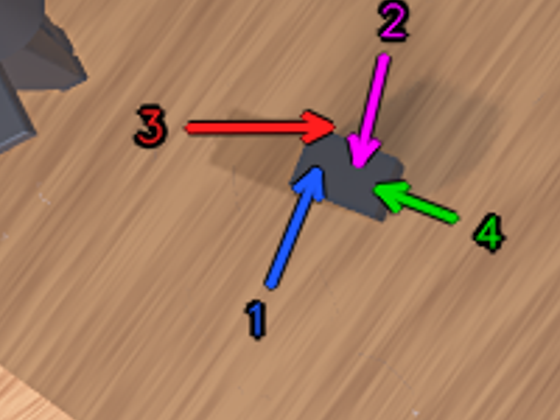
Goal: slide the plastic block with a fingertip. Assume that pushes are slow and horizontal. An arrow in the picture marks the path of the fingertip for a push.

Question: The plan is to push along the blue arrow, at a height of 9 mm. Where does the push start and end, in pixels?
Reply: From (270, 284) to (316, 172)

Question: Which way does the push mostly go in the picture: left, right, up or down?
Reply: up

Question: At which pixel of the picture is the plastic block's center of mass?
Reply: (349, 175)

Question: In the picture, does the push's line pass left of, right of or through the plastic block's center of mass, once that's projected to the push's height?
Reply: Left of it

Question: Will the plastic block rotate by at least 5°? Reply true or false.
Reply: true
